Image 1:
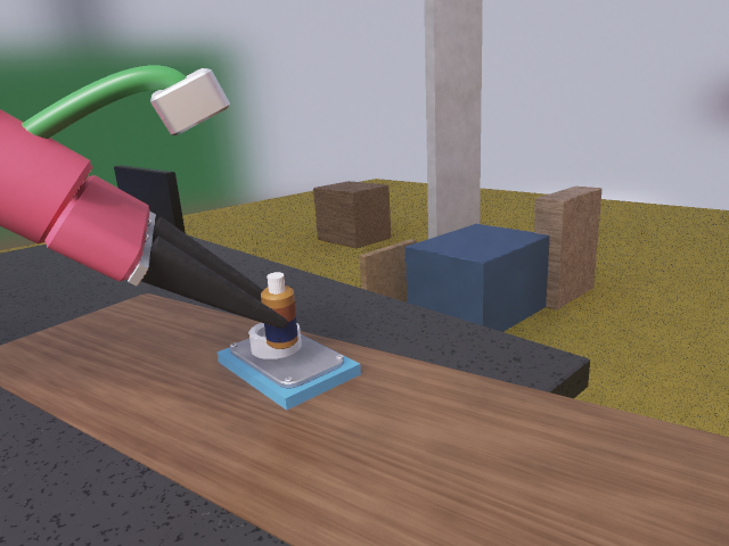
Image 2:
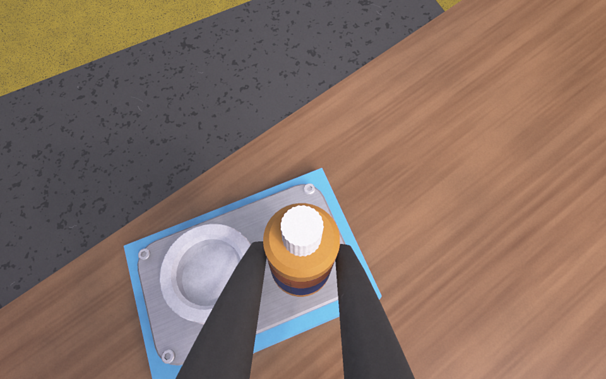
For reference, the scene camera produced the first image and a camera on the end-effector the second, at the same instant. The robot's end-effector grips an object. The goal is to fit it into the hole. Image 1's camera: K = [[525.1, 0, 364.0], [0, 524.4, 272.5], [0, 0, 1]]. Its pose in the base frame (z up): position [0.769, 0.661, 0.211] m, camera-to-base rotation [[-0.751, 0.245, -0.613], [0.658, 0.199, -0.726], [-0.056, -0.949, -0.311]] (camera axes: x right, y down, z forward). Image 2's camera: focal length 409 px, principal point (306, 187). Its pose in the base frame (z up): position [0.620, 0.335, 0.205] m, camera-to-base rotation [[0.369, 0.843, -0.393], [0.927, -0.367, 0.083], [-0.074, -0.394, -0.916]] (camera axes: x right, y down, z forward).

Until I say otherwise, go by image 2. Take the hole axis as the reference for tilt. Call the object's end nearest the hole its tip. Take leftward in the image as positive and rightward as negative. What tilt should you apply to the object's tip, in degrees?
-5.4°

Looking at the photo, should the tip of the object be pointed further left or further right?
It should be pointed further right.

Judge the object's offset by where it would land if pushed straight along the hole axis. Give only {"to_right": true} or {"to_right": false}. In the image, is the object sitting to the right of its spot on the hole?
{"to_right": true}

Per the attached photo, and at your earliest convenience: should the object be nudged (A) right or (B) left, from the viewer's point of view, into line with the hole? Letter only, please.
B

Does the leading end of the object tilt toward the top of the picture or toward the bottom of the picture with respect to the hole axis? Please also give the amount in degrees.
0.4° up

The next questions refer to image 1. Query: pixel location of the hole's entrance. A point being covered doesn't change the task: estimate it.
(274, 329)

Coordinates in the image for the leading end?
(282, 342)

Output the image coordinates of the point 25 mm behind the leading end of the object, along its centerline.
(279, 313)

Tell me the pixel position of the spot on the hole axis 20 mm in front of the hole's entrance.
(271, 307)

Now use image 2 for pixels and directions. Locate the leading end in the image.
(300, 267)

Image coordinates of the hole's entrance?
(207, 270)

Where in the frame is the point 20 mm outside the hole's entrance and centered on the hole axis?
(192, 259)

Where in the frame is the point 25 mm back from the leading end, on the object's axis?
(301, 252)

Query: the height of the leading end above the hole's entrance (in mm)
5.3

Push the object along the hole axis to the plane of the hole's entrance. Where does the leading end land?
(301, 270)

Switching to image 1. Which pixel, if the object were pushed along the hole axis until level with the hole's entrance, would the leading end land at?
(283, 348)
